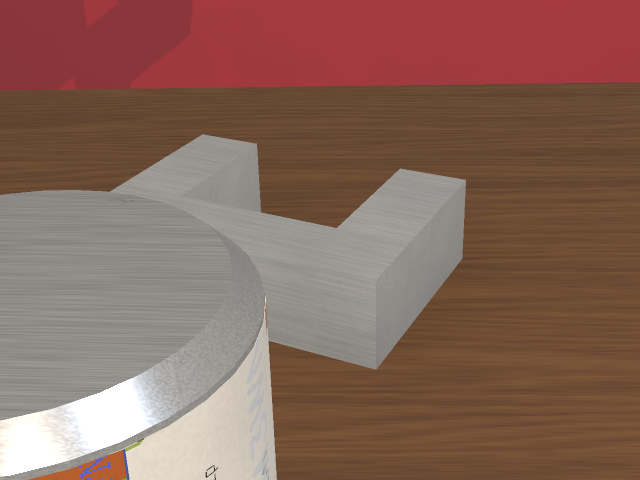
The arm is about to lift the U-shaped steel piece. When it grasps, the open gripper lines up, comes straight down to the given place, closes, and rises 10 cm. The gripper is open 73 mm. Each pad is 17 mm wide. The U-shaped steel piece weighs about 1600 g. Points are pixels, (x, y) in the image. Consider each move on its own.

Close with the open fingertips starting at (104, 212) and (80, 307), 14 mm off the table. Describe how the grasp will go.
It slips out of the fingers as they lift.

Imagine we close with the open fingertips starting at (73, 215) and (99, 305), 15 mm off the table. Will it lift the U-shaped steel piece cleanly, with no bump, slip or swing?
No
